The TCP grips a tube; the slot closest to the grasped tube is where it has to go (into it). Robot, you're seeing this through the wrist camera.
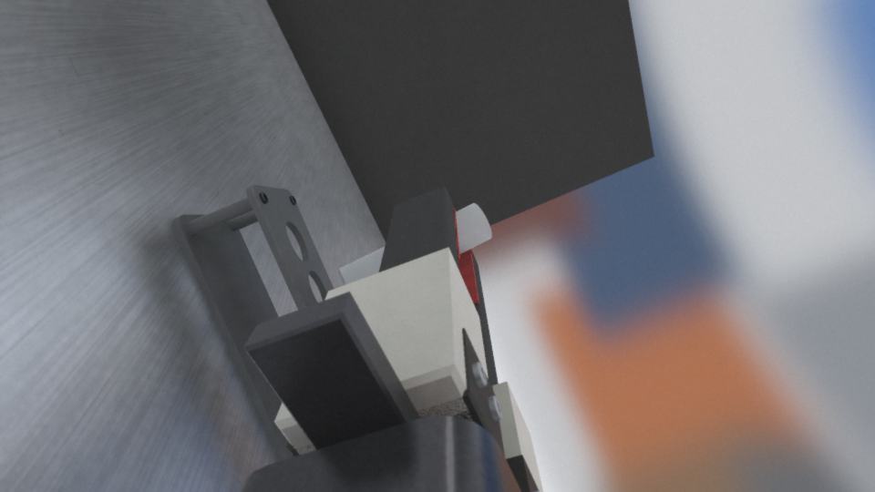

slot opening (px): (319, 290)
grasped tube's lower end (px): (346, 288)
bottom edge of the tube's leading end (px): (354, 305)
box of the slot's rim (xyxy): [308, 270, 329, 311]
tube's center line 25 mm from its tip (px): (404, 259)
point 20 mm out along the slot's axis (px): (366, 270)
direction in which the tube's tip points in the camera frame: [-0.88, 0.44, -0.16]
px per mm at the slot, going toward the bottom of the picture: 2.6
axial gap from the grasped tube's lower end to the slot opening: 10 mm
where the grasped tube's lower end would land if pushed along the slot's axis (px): (322, 298)

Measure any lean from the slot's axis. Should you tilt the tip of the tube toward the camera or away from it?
away

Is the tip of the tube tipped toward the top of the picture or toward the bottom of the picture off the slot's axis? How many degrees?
3.6 degrees down
